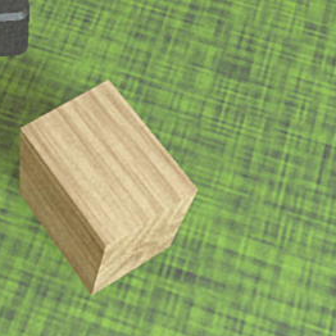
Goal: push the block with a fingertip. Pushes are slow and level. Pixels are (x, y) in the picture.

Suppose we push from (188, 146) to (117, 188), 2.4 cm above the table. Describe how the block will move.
It slides along with almost no turn.

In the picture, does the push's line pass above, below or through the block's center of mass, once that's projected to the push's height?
Through it

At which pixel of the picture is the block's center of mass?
(99, 191)

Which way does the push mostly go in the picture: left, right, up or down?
left
